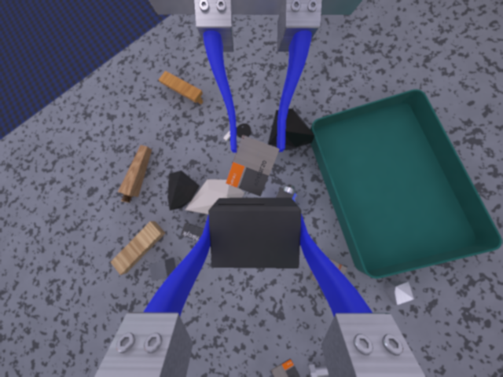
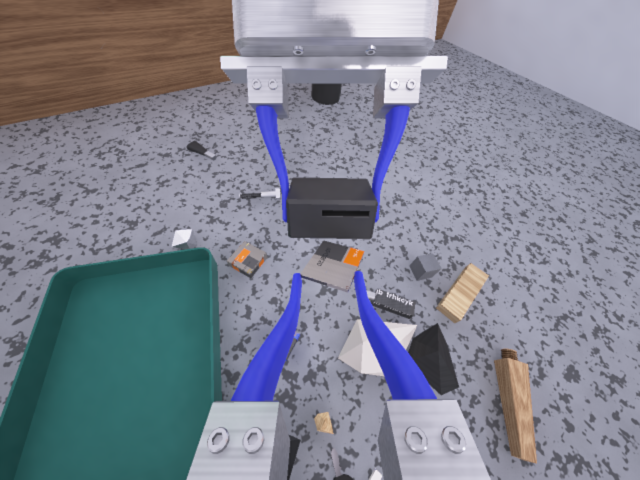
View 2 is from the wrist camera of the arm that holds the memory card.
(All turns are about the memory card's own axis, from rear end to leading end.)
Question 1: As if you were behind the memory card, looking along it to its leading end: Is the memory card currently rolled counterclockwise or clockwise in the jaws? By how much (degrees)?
Clockwise, 6.3°

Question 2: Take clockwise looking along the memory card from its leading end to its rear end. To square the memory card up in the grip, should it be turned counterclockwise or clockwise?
Clockwise
